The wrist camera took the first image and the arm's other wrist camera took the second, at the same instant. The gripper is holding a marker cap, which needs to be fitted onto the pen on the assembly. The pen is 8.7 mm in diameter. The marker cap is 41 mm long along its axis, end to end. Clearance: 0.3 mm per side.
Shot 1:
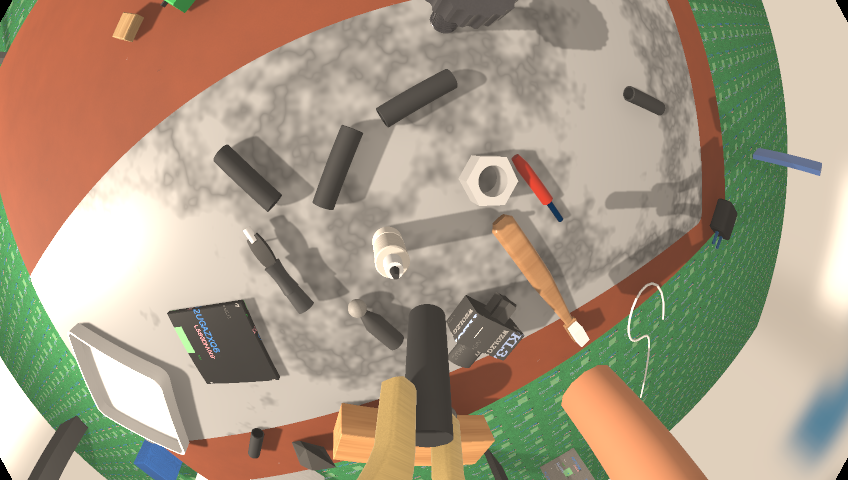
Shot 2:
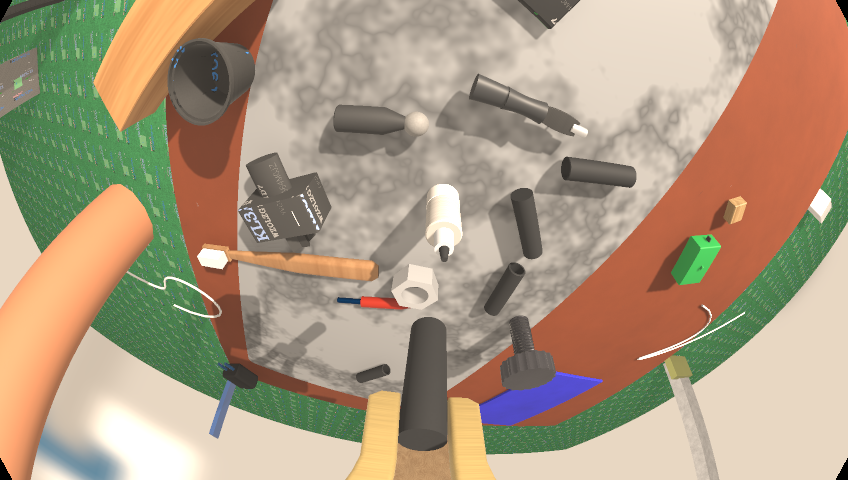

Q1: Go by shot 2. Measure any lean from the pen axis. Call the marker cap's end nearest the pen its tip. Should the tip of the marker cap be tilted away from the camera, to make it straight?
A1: No
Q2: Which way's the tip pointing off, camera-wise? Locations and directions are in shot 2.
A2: Away from the camera.
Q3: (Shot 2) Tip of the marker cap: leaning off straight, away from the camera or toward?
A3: Away
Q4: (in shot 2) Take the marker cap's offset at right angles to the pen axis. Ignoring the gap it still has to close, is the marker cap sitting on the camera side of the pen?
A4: No
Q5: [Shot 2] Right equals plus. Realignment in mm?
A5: 5.3 mm
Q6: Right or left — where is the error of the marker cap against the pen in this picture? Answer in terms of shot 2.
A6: Left
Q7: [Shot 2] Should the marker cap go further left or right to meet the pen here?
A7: right
